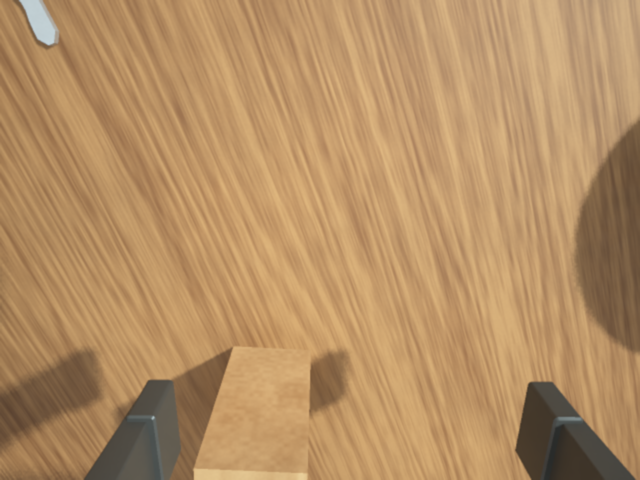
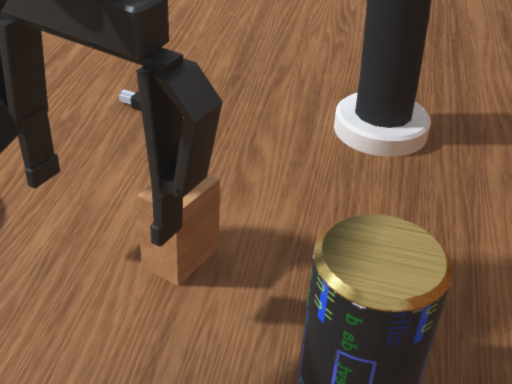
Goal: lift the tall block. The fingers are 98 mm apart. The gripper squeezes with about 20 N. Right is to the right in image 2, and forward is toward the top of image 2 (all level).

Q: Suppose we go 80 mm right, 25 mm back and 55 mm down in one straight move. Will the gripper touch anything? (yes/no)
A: yes
